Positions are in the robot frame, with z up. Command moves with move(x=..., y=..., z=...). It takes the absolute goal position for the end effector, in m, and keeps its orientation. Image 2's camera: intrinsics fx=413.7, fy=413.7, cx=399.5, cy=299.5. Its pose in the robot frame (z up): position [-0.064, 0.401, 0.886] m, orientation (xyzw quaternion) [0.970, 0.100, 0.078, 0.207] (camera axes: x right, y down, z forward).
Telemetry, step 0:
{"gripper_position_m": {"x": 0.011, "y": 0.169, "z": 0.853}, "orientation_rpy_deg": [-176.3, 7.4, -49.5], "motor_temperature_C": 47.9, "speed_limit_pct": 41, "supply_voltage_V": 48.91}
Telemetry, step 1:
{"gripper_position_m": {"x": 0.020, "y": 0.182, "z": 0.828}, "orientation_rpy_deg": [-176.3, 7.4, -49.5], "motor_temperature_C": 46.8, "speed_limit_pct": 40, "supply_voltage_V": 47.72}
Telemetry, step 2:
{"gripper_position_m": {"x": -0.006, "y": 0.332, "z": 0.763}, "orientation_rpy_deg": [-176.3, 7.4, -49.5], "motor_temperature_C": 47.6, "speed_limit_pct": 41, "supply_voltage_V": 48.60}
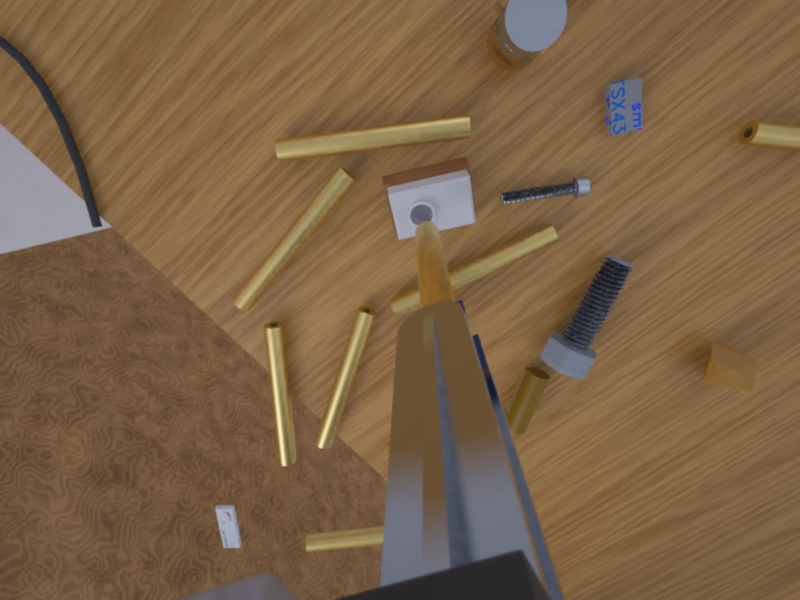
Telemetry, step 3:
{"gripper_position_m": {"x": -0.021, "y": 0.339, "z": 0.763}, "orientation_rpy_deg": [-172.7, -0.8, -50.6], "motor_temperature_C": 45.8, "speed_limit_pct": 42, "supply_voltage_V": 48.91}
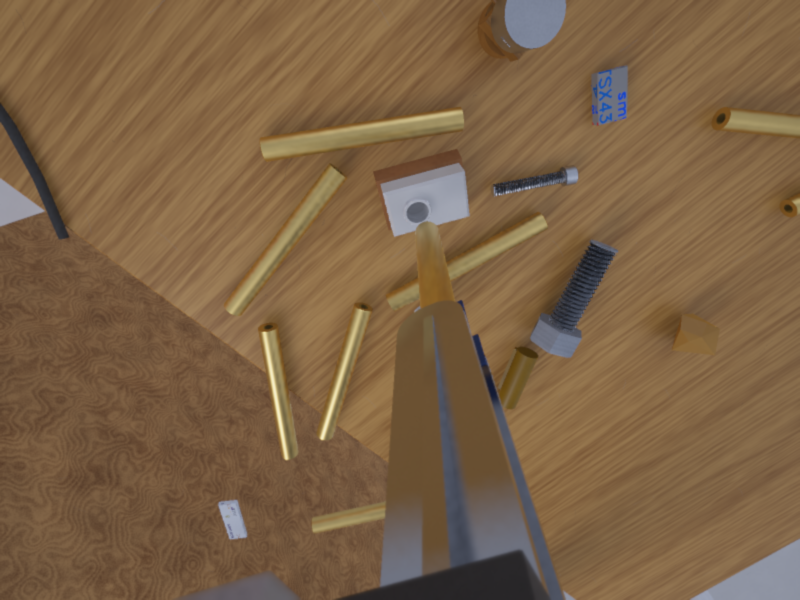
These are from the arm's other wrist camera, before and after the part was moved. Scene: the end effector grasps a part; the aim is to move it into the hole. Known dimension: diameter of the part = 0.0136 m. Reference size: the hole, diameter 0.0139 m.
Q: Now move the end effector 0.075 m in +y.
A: move(x=-0.021, y=0.414, z=0.763)
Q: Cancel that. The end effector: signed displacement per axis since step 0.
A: {"x": -0.032, "y": 0.170, "z": -0.090}
